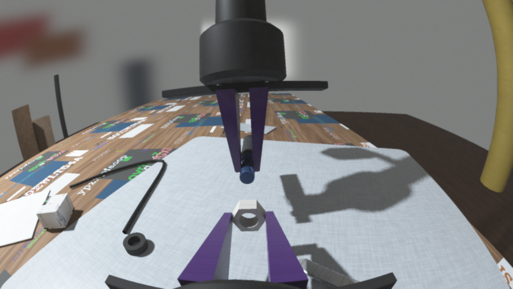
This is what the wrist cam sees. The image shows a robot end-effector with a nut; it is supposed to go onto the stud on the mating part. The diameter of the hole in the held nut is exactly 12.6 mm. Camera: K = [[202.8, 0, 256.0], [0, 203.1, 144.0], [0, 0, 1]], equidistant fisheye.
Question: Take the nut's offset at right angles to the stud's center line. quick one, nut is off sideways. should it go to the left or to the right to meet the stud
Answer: to the left

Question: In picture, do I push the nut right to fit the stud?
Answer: No

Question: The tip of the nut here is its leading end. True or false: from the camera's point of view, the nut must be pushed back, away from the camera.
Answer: False
